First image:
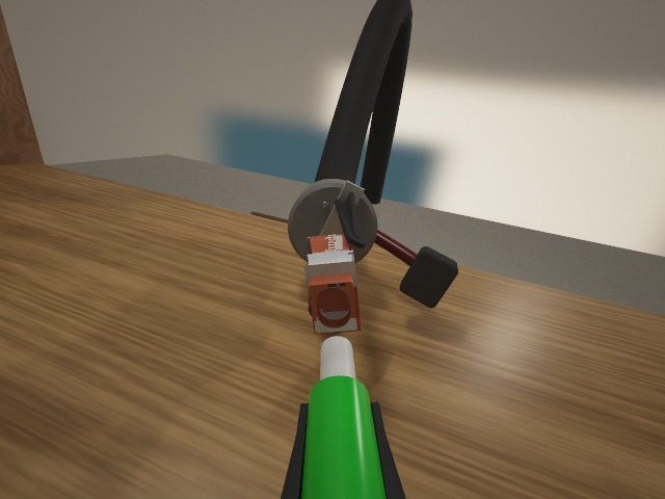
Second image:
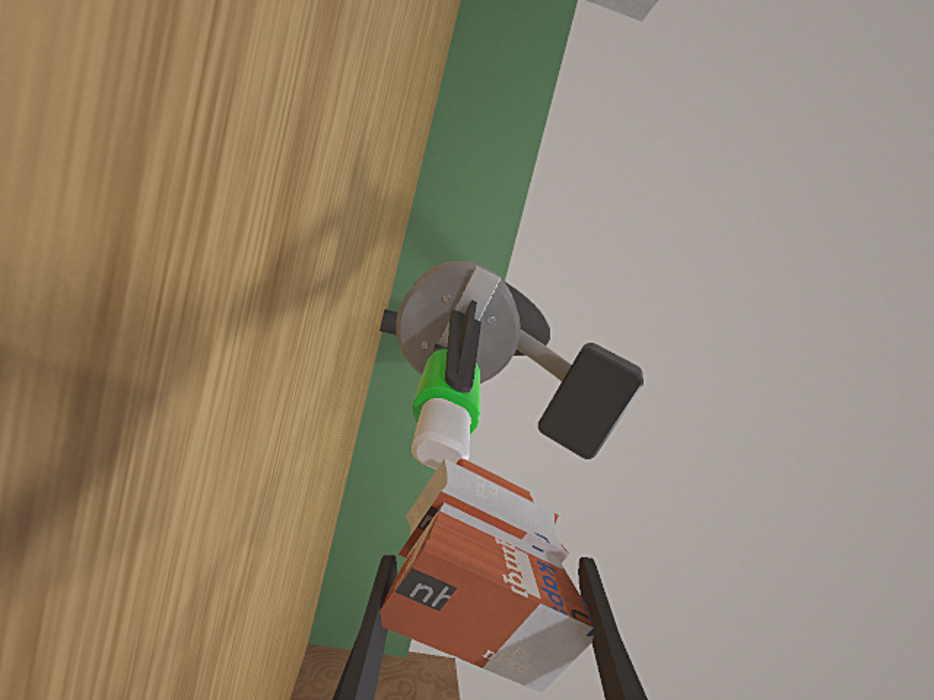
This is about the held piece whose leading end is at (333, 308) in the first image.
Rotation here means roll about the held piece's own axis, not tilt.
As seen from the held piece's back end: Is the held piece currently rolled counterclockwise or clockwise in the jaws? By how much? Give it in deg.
clockwise, 32 deg

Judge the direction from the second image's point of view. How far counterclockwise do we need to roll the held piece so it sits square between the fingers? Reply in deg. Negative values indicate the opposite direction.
+32

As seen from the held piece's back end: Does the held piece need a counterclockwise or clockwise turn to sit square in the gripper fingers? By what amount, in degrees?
counterclockwise, 32 deg

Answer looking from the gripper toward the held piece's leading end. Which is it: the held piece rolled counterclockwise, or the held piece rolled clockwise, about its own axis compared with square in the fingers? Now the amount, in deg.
clockwise, 32 deg
